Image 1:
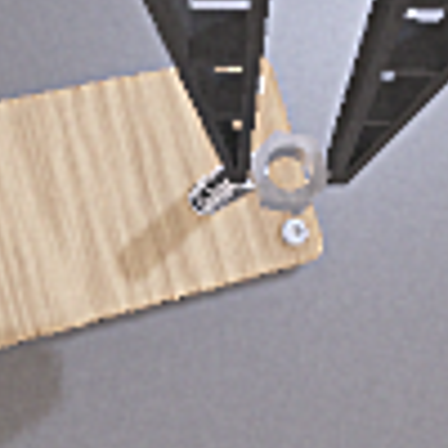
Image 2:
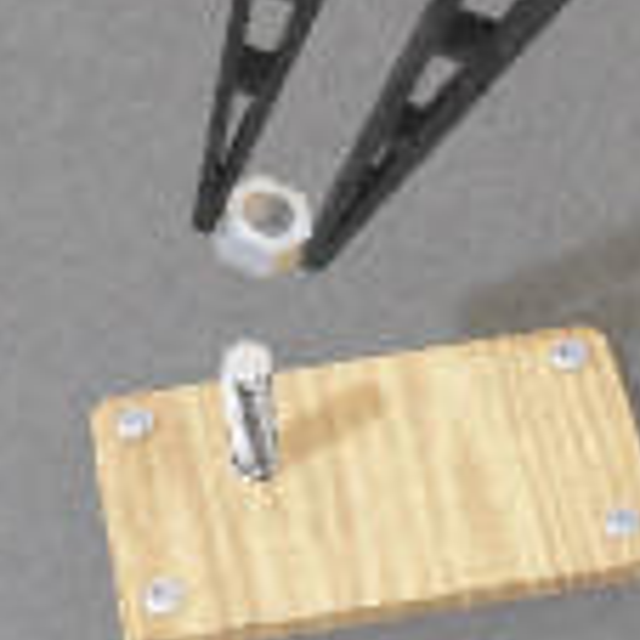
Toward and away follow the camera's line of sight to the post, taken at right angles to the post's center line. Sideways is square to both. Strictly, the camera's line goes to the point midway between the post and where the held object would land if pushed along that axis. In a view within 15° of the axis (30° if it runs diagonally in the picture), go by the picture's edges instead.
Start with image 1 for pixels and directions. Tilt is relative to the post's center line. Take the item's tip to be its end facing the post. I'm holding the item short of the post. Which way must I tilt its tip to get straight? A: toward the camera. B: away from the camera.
A
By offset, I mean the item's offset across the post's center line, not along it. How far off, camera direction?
3.8 mm too close to the camera.
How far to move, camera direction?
3.8 mm away from the camera.
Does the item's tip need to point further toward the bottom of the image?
No
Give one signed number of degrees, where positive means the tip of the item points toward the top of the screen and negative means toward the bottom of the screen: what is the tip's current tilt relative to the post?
-14
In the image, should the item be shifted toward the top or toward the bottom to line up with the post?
Toward the top
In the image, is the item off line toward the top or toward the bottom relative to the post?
Toward the bottom
